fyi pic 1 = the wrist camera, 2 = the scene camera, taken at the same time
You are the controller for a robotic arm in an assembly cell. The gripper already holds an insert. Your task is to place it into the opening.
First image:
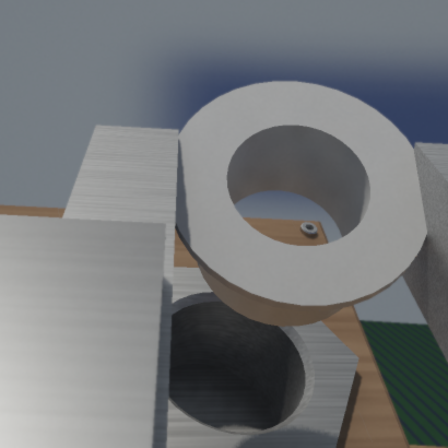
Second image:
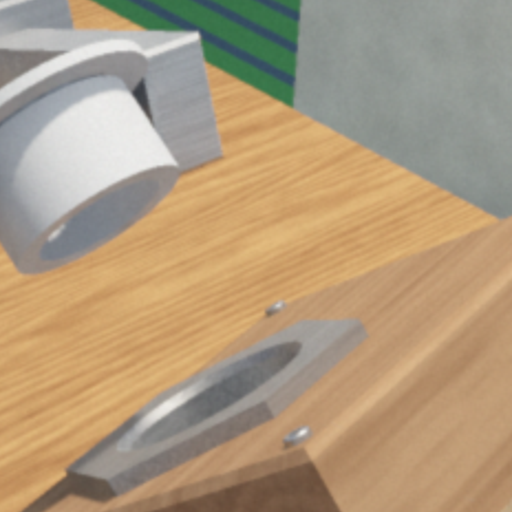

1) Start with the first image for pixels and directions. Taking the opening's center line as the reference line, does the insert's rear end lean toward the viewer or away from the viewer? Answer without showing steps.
Toward

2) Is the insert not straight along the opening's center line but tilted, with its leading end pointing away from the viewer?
Yes

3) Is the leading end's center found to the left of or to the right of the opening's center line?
Right

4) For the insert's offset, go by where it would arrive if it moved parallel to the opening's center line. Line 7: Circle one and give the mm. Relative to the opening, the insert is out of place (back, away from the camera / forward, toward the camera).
Forward, toward the camera, 1 mm

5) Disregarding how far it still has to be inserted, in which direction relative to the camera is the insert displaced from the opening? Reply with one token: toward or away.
toward

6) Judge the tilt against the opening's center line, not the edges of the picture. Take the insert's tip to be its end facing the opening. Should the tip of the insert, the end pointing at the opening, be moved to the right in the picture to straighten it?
No

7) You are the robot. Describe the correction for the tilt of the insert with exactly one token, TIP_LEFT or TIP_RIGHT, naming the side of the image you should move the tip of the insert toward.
TIP_LEFT

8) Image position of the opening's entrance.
(231, 357)

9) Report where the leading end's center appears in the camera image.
(280, 244)

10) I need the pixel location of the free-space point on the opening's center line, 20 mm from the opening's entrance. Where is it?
(257, 289)

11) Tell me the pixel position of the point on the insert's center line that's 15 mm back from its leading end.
(293, 199)

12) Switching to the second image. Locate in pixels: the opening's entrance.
(209, 395)

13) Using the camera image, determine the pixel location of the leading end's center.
(99, 220)

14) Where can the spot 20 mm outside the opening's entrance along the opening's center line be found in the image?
(147, 288)

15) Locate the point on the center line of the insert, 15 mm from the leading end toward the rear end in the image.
(49, 143)

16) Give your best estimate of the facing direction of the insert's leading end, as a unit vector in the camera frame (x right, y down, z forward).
[0.54, 0.83, -0.12]

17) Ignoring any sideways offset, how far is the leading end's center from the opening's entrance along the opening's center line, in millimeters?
33 mm

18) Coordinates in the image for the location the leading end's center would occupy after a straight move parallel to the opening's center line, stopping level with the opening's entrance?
(202, 399)

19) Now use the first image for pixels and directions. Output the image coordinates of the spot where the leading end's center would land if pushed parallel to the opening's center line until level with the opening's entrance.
(235, 362)
